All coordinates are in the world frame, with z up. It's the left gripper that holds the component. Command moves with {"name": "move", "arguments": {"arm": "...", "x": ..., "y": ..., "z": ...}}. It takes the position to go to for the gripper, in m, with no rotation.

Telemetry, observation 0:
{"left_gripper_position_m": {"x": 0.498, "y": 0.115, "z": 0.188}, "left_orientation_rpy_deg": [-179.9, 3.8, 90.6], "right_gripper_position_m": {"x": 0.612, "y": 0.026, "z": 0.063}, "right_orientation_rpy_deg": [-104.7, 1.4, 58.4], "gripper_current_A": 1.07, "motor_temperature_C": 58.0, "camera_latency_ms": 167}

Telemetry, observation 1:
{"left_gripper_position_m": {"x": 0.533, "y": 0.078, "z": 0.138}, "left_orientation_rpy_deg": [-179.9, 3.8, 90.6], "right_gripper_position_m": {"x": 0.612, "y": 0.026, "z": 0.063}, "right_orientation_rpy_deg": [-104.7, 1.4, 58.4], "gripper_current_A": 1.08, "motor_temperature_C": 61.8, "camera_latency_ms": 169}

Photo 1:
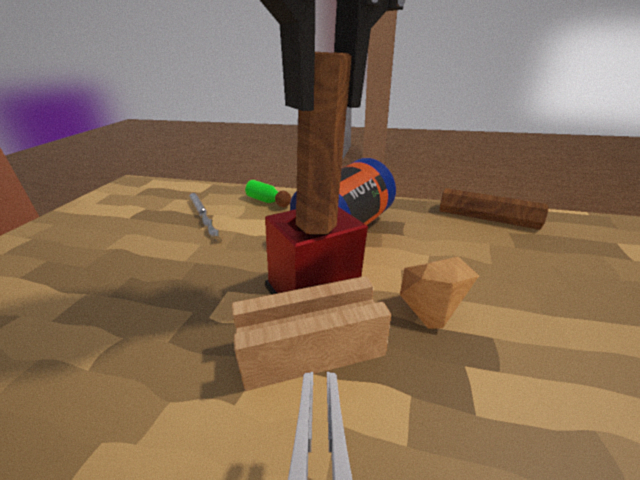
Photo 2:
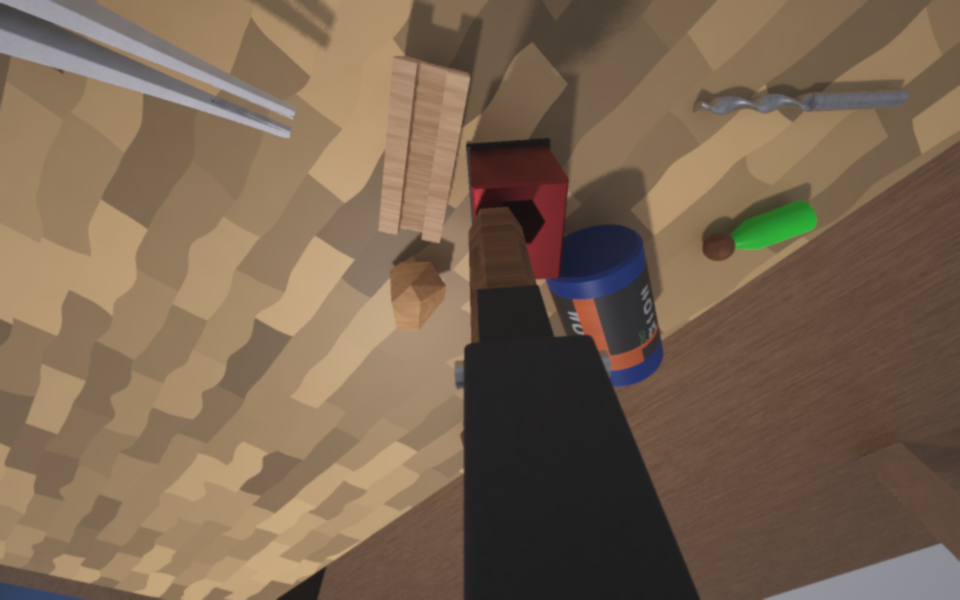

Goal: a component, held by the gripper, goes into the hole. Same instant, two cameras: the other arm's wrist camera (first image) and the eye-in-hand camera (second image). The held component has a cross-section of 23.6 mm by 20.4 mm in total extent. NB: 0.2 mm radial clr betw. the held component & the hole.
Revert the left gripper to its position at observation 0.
{"name": "move", "arguments": {"arm": "left", "x": 0.498, "y": 0.115, "z": 0.188}}
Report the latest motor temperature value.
61.8 C
